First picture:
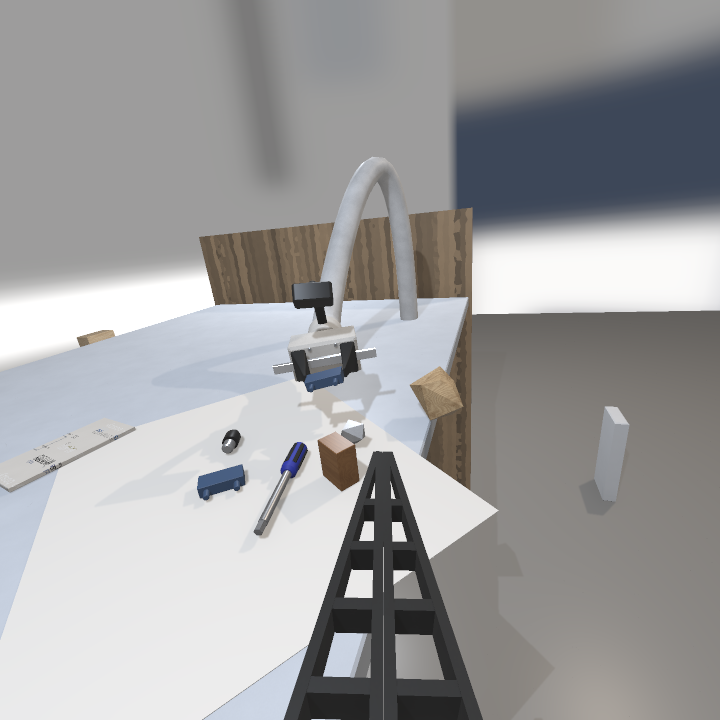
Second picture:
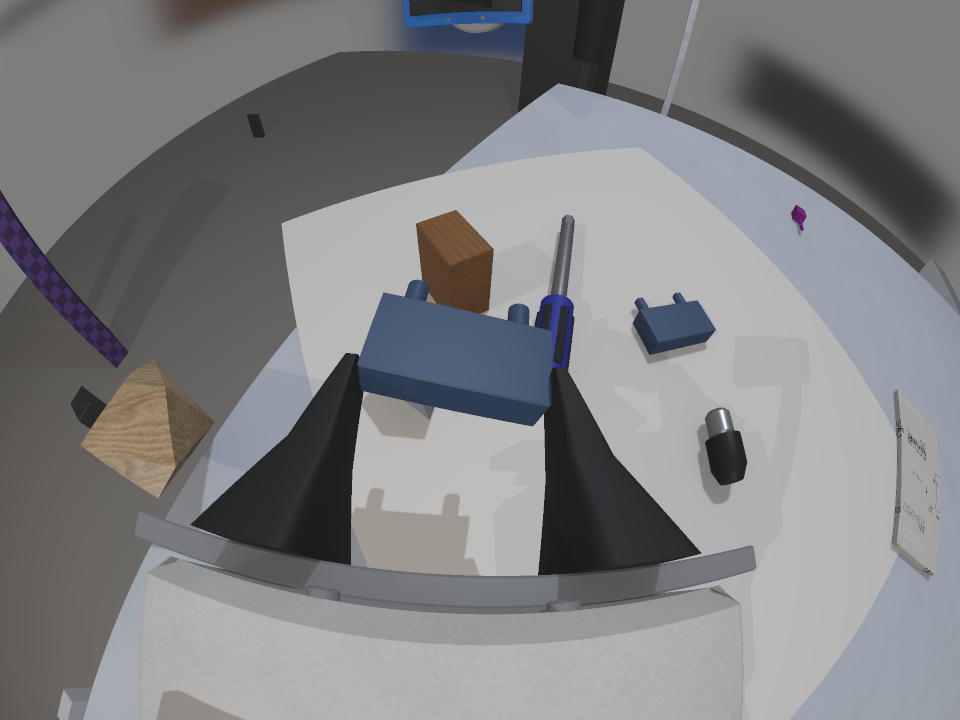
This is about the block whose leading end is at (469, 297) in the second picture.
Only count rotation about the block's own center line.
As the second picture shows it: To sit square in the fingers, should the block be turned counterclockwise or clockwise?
counterclockwise
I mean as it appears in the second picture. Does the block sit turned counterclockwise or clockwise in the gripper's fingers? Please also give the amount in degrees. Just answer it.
7° clockwise
